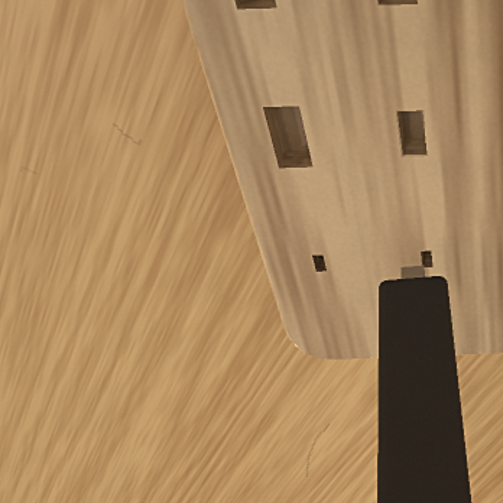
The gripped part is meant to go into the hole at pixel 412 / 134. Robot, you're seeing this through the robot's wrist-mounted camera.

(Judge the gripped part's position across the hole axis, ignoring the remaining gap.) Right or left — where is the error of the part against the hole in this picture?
Right
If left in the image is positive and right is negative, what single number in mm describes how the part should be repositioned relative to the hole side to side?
+2 mm
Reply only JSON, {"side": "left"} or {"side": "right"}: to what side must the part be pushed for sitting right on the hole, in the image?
{"side": "left"}
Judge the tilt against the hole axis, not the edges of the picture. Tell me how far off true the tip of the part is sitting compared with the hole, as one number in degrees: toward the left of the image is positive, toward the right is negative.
3°
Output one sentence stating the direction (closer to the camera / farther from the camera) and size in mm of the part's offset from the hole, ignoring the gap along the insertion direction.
The part is 10 mm farther from the camera.
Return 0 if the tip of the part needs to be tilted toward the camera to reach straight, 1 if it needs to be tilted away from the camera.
0
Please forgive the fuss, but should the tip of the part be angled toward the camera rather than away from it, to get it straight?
Yes
